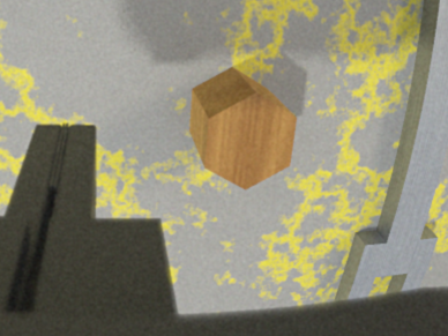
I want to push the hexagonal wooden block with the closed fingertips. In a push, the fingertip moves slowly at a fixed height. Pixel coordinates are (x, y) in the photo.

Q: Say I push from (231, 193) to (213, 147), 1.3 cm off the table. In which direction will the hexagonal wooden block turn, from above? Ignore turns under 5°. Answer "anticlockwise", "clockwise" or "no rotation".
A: clockwise
